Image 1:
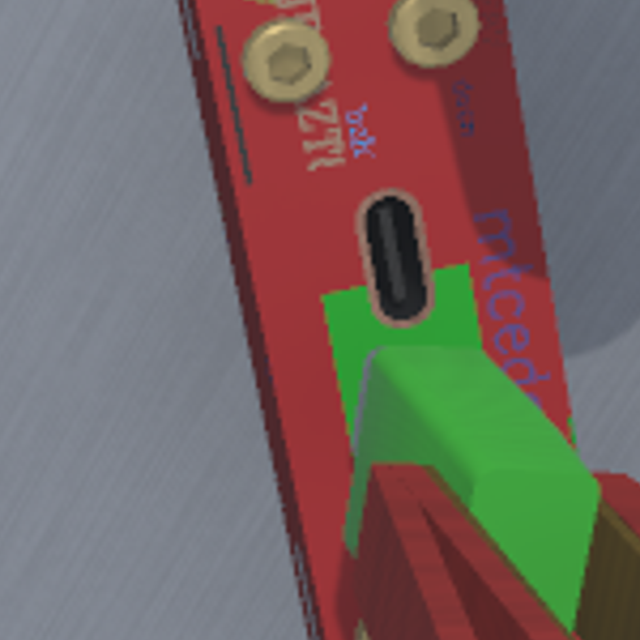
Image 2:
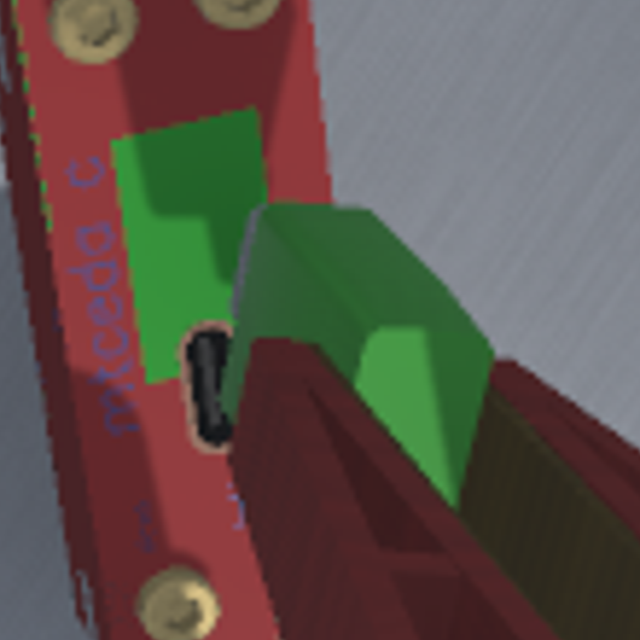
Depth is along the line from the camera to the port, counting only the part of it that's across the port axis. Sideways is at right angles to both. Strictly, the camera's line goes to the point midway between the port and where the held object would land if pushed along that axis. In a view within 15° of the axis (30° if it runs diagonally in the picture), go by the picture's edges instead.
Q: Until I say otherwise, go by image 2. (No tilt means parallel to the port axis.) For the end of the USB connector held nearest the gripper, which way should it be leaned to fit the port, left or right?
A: right

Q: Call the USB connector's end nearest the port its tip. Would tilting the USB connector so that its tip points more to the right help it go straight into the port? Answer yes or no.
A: no

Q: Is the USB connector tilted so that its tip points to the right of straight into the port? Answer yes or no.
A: yes

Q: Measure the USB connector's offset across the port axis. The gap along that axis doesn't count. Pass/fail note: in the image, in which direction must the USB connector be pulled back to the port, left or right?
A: Left

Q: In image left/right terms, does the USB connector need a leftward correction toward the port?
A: Yes

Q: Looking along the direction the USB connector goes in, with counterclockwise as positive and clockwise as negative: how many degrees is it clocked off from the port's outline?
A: -18°

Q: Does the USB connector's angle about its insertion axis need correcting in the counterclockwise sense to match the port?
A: Yes.

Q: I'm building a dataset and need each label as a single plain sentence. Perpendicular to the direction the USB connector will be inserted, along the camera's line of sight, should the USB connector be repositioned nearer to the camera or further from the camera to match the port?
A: It should be repositioned further from the camera.

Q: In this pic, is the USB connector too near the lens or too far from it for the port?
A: Too near
